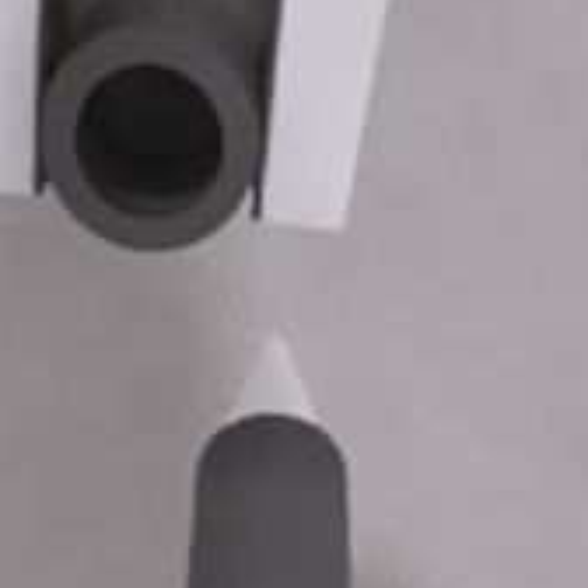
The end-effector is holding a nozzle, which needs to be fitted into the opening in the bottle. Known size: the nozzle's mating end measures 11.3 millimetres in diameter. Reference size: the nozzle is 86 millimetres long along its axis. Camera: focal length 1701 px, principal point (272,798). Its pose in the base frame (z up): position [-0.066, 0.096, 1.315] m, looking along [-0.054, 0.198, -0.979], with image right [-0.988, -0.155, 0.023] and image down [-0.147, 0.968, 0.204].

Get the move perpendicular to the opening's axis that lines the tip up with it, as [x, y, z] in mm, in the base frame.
[14.7, -13.9, 6.8]
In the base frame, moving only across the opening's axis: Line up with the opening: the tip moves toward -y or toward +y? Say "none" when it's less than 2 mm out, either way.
-y
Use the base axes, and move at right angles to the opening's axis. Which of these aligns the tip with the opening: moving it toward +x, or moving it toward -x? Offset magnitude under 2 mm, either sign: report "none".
+x
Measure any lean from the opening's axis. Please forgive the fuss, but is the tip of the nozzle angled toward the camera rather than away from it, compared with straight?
Yes
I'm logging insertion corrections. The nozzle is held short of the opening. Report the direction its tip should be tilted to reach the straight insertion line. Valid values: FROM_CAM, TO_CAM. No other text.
FROM_CAM
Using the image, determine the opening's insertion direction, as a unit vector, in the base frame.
[0.04, -0.40, -0.91]
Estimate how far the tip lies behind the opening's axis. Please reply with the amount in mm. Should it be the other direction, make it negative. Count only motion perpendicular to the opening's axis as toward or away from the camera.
+16
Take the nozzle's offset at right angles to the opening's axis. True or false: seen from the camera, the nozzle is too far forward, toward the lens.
False
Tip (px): (274,347)
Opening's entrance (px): (149,143)
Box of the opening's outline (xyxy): [74, 63, 224, 219]
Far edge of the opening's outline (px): (143,218)
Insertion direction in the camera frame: [0.00, -0.58, 0.81]
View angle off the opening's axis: 15°
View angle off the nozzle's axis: 29°
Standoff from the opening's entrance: 8 mm
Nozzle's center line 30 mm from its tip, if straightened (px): (273,476)
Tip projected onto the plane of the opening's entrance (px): (274,318)
